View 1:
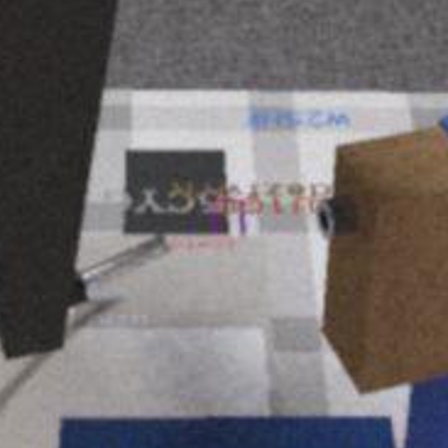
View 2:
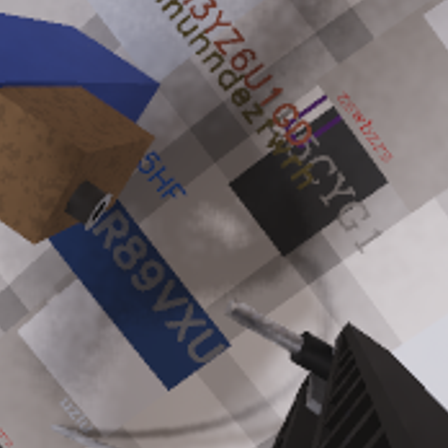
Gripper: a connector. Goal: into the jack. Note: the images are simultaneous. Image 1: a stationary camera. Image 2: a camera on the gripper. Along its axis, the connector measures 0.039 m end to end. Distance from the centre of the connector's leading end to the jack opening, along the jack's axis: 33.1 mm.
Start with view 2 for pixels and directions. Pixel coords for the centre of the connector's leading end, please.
(228, 306)
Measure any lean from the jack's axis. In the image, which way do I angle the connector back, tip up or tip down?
Tip up
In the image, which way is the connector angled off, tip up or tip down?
Tip down
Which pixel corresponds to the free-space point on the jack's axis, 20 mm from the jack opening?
(177, 266)
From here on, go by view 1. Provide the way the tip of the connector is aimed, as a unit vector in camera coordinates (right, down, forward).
[0.90, -0.40, 0.15]
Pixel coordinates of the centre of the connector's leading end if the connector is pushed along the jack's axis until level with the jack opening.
(324, 211)
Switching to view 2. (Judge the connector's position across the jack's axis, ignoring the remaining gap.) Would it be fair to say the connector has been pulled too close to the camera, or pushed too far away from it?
pulled
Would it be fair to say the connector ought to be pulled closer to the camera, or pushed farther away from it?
pushed
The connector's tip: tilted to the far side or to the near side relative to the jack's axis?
Near side
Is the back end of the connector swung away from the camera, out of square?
Yes
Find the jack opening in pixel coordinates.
(98, 211)
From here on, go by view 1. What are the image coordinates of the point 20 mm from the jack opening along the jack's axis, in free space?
(230, 238)
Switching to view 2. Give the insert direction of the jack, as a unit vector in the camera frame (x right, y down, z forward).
[-0.81, -0.56, -0.17]
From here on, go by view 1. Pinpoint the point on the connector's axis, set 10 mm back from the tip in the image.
(119, 264)
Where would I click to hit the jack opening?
(324, 219)
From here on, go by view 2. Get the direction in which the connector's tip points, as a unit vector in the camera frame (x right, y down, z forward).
[-0.77, -0.43, -0.47]
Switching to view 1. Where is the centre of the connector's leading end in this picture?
(167, 242)
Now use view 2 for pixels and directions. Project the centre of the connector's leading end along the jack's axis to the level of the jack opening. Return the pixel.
(94, 213)
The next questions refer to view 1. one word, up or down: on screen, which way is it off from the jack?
up
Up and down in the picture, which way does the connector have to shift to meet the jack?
Down
